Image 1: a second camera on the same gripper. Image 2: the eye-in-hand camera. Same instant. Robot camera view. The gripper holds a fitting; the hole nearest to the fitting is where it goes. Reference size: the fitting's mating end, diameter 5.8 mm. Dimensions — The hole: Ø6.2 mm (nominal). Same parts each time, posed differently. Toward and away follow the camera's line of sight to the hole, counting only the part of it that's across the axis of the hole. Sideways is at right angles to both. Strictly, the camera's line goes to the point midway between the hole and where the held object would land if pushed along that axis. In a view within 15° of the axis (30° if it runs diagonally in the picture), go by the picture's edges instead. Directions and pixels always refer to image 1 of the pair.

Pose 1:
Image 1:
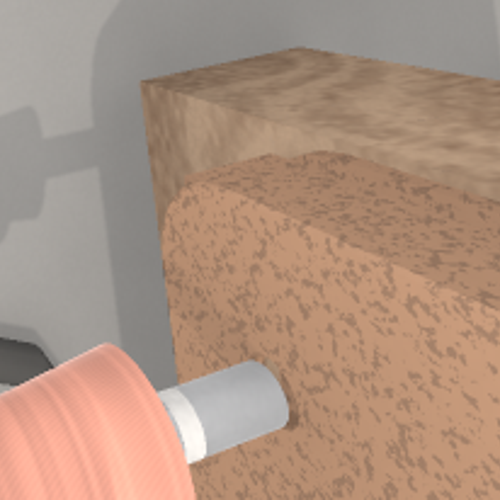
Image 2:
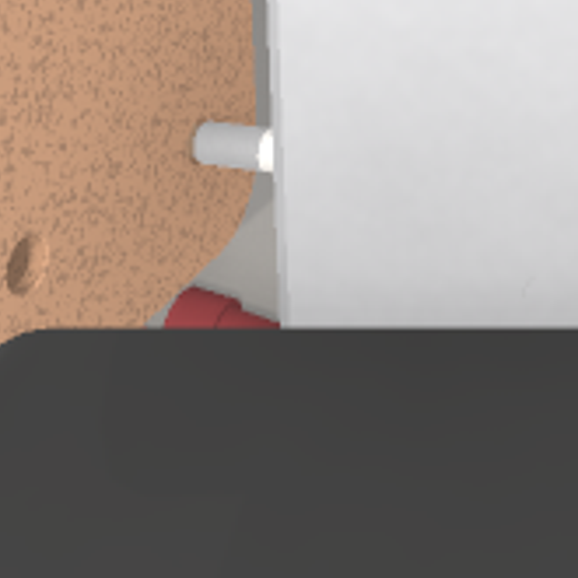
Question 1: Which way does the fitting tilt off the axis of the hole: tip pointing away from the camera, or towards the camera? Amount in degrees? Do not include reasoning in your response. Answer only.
0°
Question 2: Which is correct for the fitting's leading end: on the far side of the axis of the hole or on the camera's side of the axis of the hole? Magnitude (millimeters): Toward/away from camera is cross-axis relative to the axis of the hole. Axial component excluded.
0 mm
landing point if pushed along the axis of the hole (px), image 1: (271, 390)

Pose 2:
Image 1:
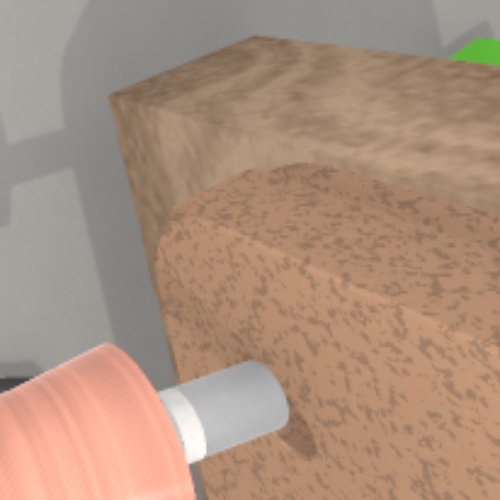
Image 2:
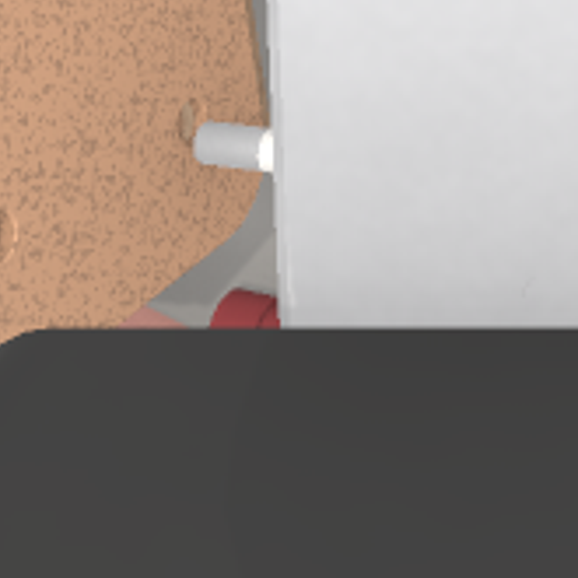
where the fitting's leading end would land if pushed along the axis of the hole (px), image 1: (272, 388)
